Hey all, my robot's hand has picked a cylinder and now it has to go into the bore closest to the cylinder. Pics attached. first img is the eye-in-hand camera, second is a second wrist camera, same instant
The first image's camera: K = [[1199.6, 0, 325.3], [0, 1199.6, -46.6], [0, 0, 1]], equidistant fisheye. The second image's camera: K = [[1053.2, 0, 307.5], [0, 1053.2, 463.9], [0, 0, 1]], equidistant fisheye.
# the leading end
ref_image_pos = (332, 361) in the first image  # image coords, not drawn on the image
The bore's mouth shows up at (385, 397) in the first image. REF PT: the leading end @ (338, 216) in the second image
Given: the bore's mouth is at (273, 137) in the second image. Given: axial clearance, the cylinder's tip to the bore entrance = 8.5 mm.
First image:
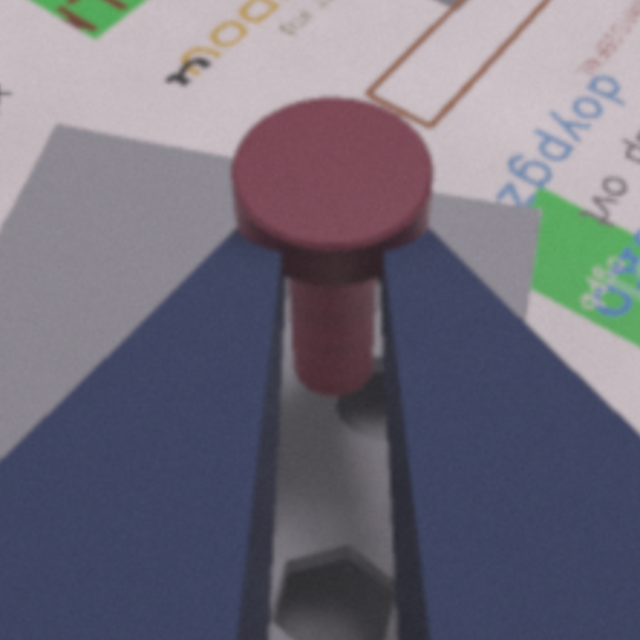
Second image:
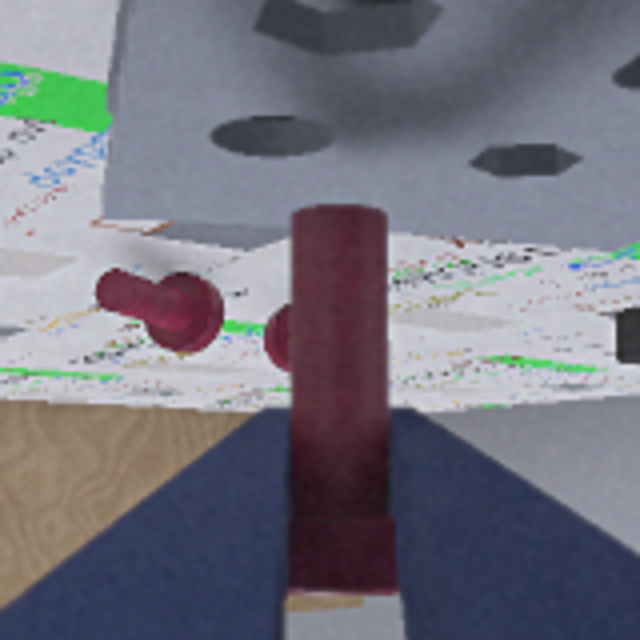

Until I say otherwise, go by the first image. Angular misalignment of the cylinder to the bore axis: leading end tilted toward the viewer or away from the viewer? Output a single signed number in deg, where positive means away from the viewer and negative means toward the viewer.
0
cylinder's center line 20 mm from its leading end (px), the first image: (332, 268)
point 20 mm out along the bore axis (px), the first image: (390, 313)
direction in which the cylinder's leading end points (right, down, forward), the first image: [0.01, 0.78, 0.63]
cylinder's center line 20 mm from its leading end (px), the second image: (339, 410)
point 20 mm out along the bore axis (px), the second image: (271, 325)
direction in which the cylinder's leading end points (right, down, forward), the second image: [0.00, -1.00, 0.03]
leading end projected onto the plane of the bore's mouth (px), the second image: (338, 138)
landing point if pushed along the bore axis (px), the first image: (332, 395)
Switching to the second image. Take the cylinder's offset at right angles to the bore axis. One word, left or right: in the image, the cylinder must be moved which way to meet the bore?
left
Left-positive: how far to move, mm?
6.8 mm
